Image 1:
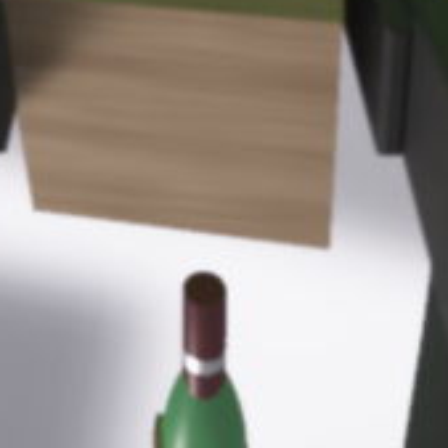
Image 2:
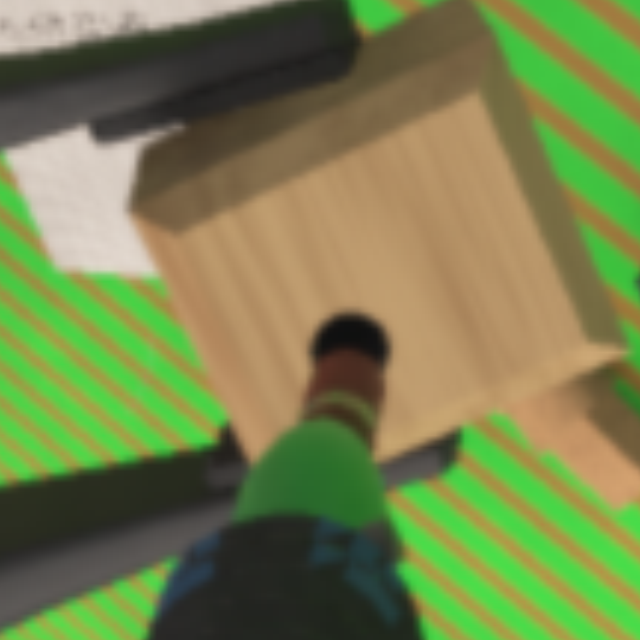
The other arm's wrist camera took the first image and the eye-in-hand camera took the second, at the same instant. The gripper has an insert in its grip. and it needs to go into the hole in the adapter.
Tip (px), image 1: [204, 287]
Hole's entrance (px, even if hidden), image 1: [162, 153]
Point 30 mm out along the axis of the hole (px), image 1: [176, 365]
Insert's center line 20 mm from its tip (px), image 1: [204, 436]
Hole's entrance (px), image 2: [350, 350]
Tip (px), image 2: [347, 385]
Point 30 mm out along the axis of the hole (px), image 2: [374, 507]
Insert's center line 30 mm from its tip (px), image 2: [294, 615]
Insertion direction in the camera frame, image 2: [0.08, -0.37, 0.93]
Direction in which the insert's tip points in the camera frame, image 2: [0.20, -0.42, 0.88]
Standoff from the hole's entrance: 17.7 mm
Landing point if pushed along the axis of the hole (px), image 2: [335, 306]
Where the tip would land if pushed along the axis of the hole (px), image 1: [199, 153]
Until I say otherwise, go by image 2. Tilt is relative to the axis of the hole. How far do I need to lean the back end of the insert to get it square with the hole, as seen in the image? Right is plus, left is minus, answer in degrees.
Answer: 7.3°
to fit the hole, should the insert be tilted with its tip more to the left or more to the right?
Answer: left
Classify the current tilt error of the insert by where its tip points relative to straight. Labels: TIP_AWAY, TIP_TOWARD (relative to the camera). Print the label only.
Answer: TIP_TOWARD
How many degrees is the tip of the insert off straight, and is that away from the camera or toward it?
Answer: 2.5°, toward the camera
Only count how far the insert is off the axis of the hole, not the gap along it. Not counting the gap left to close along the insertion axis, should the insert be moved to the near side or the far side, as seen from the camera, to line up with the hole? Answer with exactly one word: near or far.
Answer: far
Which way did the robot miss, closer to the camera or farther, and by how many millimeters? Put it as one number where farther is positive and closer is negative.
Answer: -3.1 mm
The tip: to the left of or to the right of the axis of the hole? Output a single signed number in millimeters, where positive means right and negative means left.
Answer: -0.5
